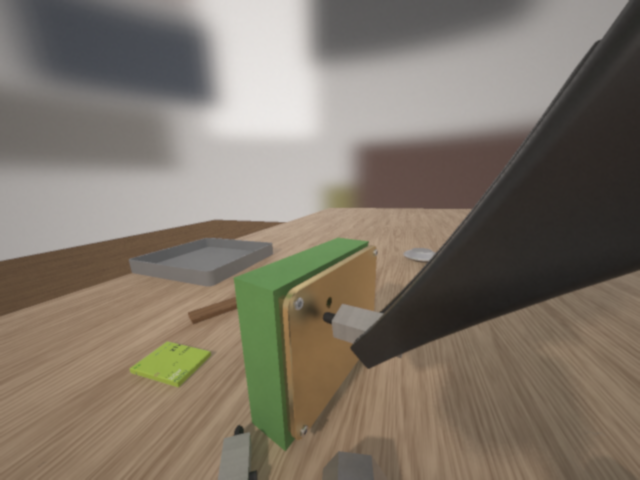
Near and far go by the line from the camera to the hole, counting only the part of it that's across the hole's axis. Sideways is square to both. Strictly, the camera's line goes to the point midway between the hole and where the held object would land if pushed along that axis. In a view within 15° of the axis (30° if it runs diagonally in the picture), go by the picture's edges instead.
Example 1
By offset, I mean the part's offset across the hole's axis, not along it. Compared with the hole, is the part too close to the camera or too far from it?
Too close

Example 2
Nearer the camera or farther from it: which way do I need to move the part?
Farther from it.

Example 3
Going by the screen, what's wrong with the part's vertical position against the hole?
It's low

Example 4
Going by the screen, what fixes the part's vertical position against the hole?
Bring it higher

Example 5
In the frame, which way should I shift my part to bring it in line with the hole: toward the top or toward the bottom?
top

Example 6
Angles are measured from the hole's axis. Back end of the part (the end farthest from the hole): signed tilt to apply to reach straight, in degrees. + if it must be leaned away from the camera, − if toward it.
-5.7°

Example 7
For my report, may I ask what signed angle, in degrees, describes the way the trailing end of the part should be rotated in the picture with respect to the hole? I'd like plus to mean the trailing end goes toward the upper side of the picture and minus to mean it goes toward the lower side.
-3.8°
